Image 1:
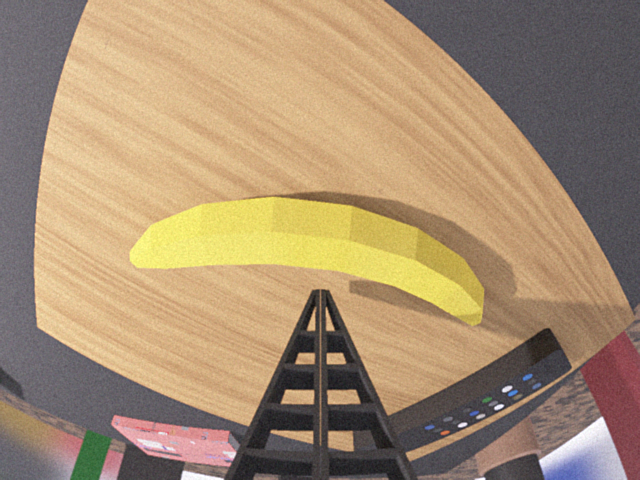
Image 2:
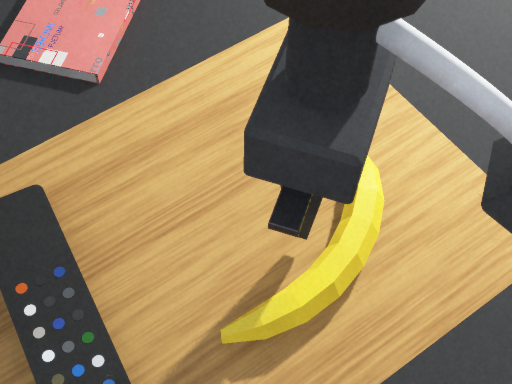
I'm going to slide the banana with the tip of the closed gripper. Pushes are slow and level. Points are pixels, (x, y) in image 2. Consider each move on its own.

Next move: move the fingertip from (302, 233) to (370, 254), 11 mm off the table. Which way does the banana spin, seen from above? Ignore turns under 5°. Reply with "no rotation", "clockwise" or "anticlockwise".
clockwise

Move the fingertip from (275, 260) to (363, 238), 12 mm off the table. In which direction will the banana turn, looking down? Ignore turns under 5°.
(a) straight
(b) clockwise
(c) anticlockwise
a

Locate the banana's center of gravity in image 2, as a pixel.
(332, 250)
